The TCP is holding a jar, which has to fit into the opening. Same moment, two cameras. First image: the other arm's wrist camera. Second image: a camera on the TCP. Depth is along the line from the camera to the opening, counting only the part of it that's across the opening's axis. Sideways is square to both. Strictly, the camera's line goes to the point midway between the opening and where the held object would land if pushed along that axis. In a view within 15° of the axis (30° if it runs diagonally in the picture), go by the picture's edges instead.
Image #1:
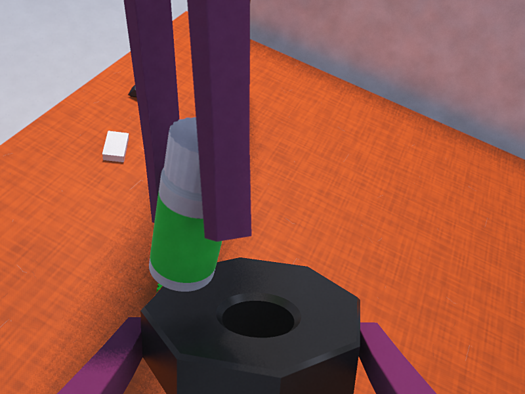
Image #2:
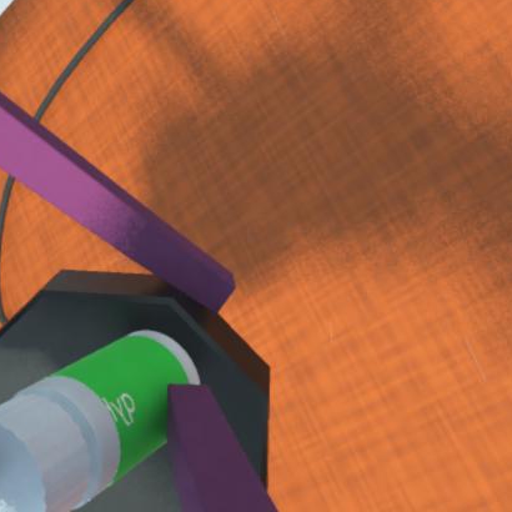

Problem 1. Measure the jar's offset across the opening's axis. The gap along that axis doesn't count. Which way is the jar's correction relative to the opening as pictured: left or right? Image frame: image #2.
Left

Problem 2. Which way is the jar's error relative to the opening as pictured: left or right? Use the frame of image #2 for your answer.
Right

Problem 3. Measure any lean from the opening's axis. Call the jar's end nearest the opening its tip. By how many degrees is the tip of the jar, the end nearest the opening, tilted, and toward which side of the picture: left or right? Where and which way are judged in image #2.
20° to the right

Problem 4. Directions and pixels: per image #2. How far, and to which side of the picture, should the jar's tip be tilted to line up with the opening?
20° to the left

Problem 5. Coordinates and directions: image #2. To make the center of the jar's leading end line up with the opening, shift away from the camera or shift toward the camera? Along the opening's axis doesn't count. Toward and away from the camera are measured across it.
away

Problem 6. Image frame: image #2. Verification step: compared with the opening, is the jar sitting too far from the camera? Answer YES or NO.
NO
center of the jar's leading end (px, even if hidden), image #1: [181, 271]
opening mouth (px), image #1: [258, 313]
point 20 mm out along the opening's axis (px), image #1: [261, 255]
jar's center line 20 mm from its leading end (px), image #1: [190, 224]
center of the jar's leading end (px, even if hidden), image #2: [158, 379]
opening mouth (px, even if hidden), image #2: [76, 431]
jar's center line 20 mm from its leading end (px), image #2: [104, 413]
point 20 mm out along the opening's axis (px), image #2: [53, 476]
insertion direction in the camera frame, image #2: [0.22, -0.13, 0.97]
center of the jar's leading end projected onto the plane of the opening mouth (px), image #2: [165, 360]
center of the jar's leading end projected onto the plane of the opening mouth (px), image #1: [181, 299]

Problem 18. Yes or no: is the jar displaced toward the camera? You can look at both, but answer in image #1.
No
